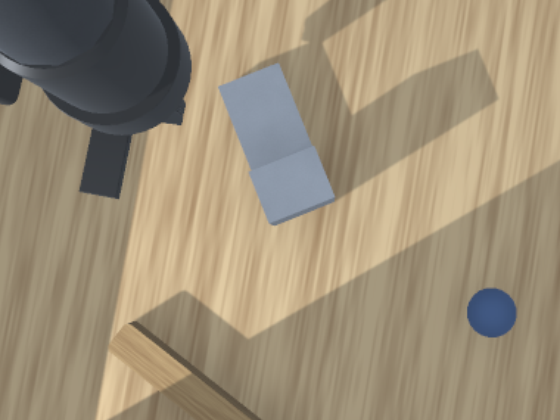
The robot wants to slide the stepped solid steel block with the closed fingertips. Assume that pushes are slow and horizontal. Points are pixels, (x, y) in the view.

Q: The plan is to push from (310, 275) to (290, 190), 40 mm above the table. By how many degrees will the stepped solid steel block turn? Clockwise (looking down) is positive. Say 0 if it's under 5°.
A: 0
